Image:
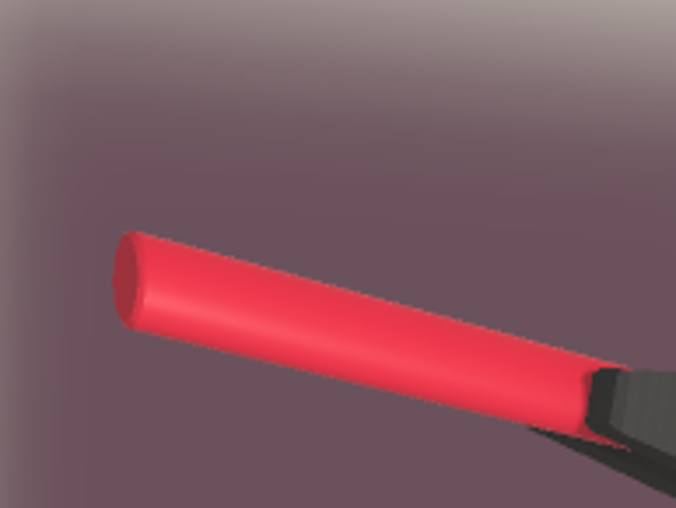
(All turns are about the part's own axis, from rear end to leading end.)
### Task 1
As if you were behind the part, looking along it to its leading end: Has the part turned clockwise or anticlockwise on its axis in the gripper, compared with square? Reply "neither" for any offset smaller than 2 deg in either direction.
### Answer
Clockwise

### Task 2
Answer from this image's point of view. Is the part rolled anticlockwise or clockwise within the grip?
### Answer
Anticlockwise
